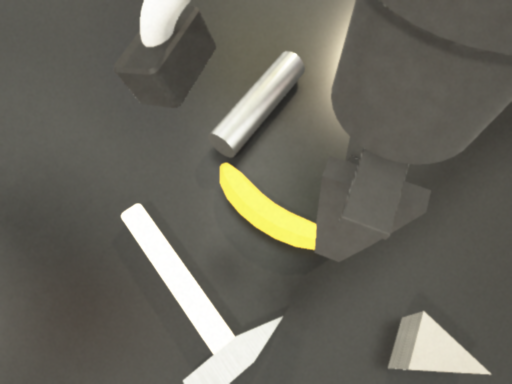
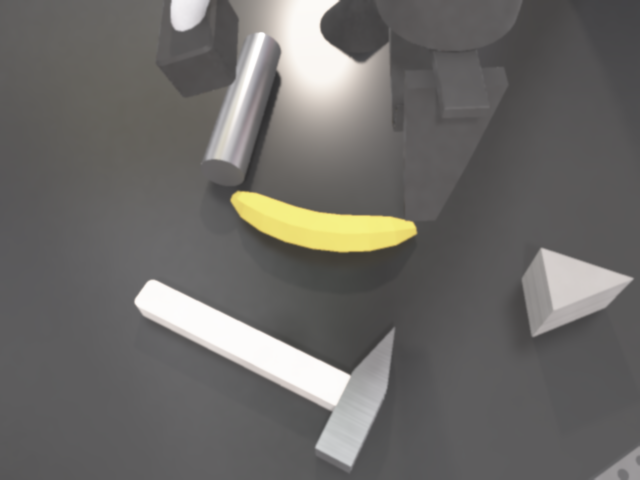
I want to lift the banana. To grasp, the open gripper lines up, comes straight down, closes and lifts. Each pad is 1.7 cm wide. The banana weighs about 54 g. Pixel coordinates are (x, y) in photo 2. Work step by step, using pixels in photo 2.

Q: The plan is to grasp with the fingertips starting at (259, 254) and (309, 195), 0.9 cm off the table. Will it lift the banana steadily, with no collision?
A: Way in: clear.
The fingers overlap it by 1.6 cm from their tips.
Width at the pads: 3.1 cm
Once gripped, the pads press on it head-on.
Weight: about 54 g
Center of mass: (318, 225), 2.1 cm horizontally from the middle of where it's gripped
The pads can hold that.
Answer: Yes
